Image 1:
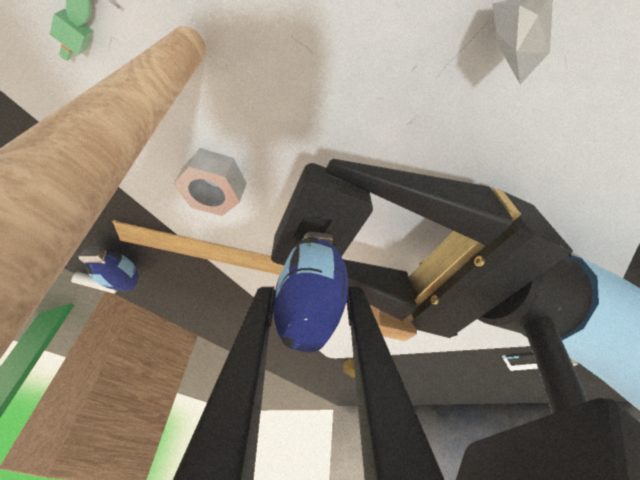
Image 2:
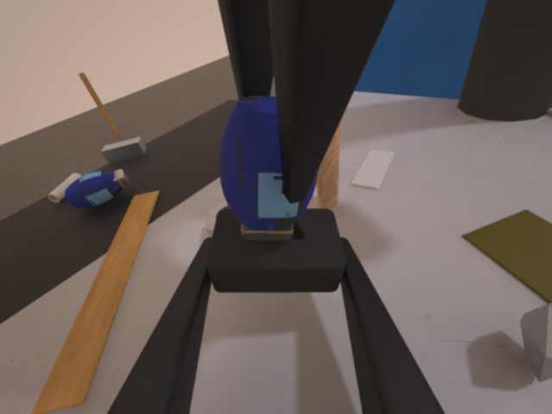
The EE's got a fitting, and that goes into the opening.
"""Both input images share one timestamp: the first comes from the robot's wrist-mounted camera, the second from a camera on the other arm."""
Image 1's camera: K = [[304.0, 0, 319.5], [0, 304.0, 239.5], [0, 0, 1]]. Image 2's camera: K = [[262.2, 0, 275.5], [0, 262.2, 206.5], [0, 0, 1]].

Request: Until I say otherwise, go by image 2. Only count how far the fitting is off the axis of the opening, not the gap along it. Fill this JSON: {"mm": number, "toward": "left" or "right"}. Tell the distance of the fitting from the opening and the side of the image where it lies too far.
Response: {"mm": 4.8, "toward": "left"}
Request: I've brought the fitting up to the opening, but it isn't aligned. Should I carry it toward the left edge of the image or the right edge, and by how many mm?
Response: The right edge, 4.8 mm
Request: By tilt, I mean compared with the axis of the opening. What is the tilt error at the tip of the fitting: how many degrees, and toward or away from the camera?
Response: 3.2° toward the camera
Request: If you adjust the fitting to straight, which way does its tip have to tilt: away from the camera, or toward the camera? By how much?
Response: Away from the camera, 3.2 degrees
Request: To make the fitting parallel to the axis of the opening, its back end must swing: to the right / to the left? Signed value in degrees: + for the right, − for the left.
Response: -2.5
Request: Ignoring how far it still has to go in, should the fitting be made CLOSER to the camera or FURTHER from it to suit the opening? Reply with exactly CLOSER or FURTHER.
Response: FURTHER
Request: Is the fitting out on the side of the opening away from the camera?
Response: No
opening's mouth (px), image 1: (310, 232)
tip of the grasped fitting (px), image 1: (313, 243)
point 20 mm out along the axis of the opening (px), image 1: (309, 265)
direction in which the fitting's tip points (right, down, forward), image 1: [0.03, -0.63, 0.77]
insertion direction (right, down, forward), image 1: [0.00, -0.68, 0.73]
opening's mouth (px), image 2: (279, 227)
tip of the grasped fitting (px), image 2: (267, 230)
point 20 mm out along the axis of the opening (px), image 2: (279, 187)
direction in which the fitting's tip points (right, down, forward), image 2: [-0.04, 0.78, 0.62]
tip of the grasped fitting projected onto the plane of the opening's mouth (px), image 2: (267, 233)
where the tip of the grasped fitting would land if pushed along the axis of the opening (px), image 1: (313, 241)
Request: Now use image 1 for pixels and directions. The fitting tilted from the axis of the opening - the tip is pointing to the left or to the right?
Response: right
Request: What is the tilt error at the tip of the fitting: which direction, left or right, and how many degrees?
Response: Right, 2.1°
